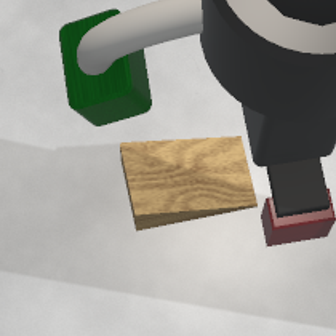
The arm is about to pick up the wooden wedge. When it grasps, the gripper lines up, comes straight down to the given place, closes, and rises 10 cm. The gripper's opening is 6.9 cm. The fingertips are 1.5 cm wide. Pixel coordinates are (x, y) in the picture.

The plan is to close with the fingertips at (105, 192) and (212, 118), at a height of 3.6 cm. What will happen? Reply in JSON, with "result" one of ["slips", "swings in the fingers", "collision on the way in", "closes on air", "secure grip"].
{"result": "closes on air"}
